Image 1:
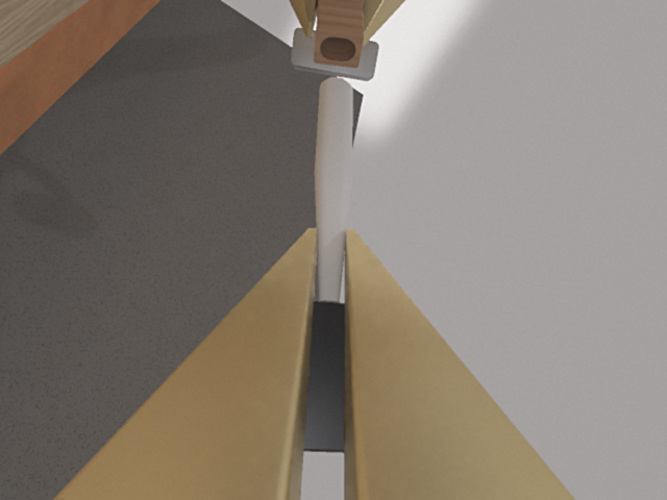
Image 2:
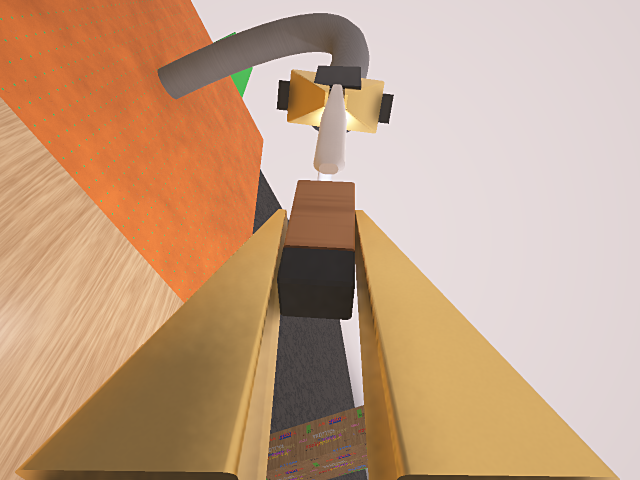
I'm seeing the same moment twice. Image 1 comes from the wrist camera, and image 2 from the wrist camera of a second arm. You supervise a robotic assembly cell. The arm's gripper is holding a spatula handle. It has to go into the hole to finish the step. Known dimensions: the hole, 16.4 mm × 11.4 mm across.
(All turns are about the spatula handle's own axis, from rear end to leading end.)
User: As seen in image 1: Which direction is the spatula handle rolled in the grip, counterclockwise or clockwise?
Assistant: clockwise
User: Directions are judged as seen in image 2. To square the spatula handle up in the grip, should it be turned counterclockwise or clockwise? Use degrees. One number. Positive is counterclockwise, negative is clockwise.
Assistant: -5
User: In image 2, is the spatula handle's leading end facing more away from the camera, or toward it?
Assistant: toward
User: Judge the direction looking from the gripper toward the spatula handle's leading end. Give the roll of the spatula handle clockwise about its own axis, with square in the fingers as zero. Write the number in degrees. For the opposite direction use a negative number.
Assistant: 5
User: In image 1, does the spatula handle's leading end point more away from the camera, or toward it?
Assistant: away
